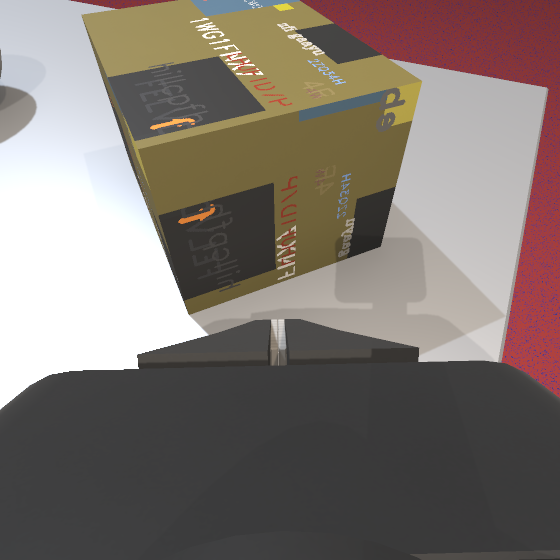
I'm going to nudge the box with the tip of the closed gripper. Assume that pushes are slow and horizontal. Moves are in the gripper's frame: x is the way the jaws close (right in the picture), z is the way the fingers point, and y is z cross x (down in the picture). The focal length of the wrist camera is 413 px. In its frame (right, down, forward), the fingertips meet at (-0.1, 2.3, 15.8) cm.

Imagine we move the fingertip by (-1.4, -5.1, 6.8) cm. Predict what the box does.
It slides along with almost no turn.
